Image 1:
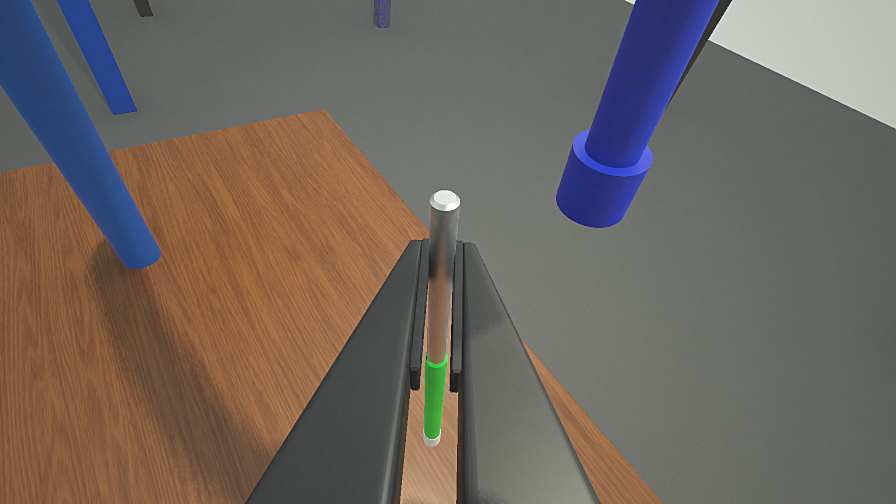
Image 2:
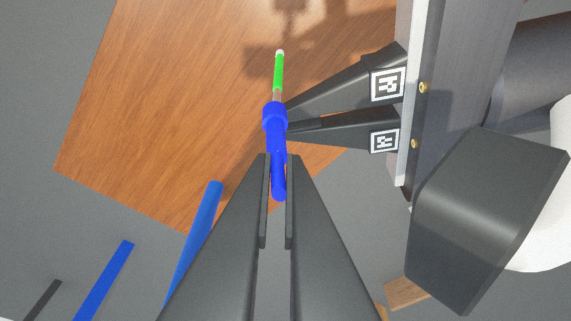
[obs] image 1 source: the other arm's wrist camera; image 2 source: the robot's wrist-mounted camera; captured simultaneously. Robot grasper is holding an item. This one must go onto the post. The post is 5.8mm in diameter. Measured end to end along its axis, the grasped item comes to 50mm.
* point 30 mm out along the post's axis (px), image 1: (454, 23)
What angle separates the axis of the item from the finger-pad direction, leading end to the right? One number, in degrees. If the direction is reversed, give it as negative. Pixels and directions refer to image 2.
-4
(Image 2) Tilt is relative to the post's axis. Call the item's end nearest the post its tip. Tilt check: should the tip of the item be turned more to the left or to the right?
right
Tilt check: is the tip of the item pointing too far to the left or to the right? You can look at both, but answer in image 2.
left
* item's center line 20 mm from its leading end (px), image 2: (275, 137)
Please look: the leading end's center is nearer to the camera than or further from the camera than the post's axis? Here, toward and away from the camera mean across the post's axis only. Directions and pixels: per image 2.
nearer
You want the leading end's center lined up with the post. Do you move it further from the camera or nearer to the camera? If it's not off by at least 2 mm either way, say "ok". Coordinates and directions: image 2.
further
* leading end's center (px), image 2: (274, 111)
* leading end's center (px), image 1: (589, 203)
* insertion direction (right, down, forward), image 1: [-0.03, 0.68, 0.74]
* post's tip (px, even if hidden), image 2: (273, 145)
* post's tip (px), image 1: (445, 197)
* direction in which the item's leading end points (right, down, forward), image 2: [-0.05, -0.67, 0.74]
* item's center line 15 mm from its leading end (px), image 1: (622, 125)
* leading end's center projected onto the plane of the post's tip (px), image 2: (274, 104)
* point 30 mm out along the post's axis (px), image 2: (270, 186)
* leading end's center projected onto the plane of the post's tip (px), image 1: (579, 228)
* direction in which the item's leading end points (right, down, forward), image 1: [-0.01, 0.62, 0.78]
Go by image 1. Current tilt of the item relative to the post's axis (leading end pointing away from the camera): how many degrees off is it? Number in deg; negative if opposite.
4
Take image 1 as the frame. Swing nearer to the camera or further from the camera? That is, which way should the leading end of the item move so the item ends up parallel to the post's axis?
nearer
